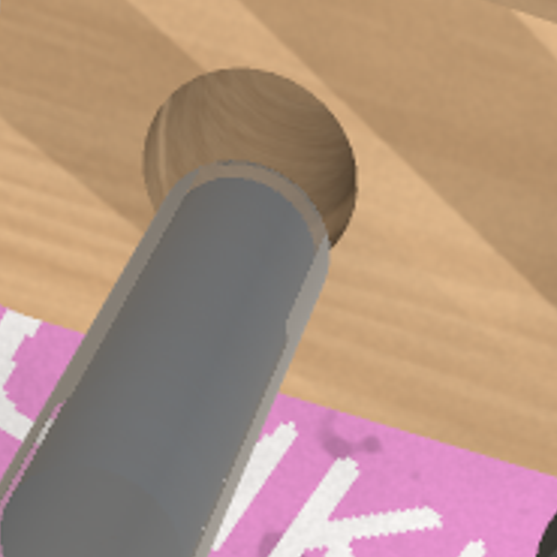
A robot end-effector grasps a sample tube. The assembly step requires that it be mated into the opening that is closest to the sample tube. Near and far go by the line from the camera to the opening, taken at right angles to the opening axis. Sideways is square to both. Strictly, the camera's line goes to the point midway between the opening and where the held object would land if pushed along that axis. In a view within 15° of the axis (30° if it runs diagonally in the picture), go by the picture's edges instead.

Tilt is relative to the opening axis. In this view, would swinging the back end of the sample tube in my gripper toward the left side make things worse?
Yes
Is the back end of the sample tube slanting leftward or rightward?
It slants leftward.
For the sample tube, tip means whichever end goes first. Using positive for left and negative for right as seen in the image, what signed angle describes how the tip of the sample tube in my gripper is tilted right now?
-2°
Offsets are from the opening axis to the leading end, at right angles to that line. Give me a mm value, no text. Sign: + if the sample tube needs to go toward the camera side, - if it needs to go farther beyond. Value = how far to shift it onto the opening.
4
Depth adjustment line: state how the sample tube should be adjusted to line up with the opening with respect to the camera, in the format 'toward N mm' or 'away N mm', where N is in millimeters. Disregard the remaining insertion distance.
toward 4 mm
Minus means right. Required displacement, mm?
2 mm
